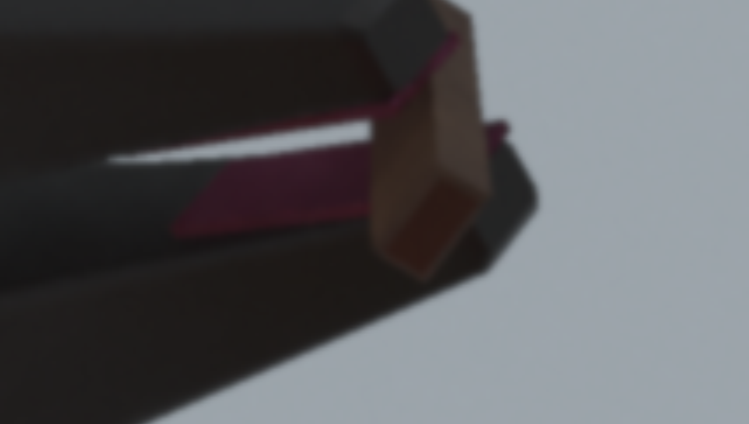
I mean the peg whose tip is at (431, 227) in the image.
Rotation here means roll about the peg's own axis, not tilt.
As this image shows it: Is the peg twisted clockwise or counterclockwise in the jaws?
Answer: Counterclockwise

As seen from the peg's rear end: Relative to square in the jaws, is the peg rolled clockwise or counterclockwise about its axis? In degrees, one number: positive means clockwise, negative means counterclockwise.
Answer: 27
